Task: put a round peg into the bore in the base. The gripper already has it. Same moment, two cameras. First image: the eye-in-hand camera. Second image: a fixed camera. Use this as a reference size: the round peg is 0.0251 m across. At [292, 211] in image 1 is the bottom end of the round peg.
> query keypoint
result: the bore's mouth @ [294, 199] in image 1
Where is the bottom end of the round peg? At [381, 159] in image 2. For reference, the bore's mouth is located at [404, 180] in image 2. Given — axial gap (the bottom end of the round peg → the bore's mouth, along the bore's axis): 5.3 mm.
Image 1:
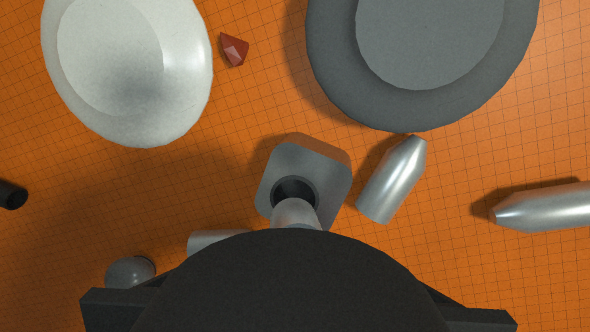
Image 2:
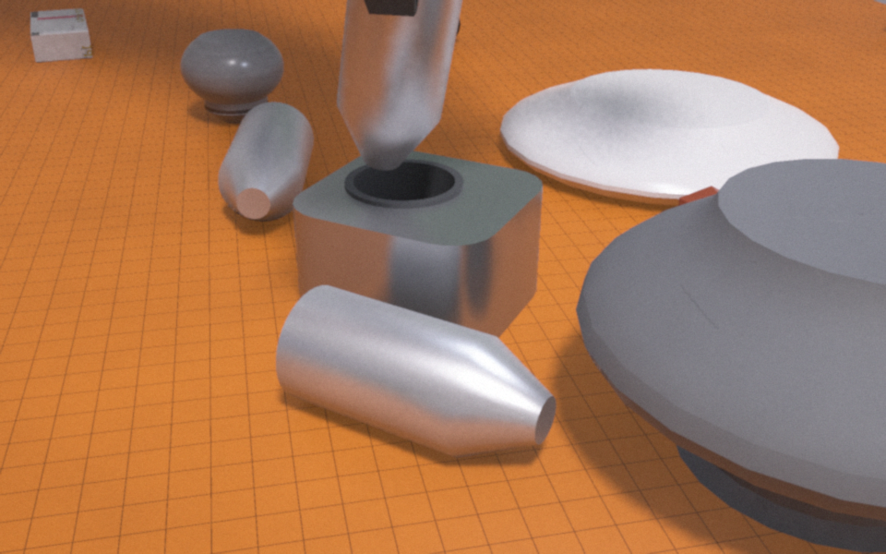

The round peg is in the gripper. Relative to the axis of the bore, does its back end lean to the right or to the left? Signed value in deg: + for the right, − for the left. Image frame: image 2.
+8
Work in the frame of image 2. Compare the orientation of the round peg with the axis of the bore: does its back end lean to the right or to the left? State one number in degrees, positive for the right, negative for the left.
+8
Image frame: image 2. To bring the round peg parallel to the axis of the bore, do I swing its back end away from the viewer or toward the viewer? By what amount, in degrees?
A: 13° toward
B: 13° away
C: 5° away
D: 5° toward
B
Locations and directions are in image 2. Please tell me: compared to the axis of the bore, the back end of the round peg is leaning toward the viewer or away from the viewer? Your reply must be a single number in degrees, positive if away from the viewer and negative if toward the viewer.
-13
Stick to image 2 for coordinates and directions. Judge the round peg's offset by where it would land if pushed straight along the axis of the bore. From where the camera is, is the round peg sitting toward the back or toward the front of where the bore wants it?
back
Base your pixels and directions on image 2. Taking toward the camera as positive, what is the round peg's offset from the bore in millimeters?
-1.1 mm
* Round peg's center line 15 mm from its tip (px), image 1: [293, 220]
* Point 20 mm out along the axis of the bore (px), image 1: [288, 214]
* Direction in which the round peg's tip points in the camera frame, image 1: [-0.05, -0.15, 0.99]
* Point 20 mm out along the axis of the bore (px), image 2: [403, 103]
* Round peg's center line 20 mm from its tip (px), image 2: [392, 88]
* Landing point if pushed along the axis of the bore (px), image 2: [382, 179]
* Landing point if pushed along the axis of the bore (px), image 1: [293, 207]
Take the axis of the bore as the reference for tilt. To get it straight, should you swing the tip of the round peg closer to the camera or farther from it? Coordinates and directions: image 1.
closer
